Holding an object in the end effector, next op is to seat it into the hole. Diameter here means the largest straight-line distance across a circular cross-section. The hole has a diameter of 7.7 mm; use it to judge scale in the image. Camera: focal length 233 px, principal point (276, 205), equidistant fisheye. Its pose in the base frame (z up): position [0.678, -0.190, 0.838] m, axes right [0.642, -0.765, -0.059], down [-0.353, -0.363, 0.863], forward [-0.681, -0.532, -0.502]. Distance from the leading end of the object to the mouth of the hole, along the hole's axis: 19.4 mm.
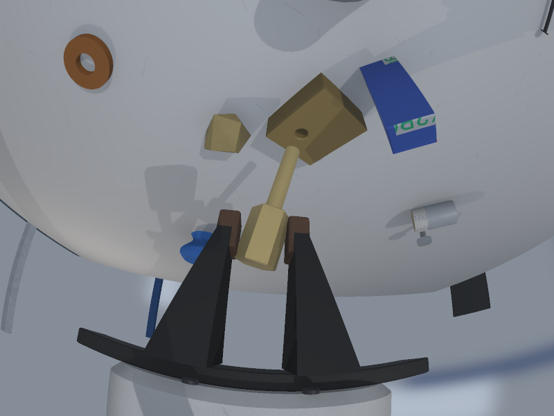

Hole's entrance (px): (301, 134)
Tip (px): (292, 150)
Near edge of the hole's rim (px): (301, 129)
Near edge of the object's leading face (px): (292, 146)
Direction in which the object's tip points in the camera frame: [0.29, -0.86, 0.41]
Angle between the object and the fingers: 17.5 degrees
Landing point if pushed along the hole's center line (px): (293, 126)
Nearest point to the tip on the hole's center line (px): (302, 159)
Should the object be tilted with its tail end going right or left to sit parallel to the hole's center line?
Right
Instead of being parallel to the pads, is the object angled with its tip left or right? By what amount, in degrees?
Right, 12.9 degrees
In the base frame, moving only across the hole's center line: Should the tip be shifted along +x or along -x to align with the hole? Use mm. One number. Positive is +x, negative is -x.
-1
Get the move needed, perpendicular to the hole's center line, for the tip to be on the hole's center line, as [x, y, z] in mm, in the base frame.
[-1.0, -7.7, 0.0]
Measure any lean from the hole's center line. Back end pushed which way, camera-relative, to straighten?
Toward the camera.
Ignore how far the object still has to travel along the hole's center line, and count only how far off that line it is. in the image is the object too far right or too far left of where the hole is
too far left
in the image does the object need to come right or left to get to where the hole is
right
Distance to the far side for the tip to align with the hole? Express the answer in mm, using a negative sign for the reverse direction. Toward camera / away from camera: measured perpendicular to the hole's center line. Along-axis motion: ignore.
6
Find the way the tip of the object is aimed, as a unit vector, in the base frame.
[0.21, -0.13, -0.97]
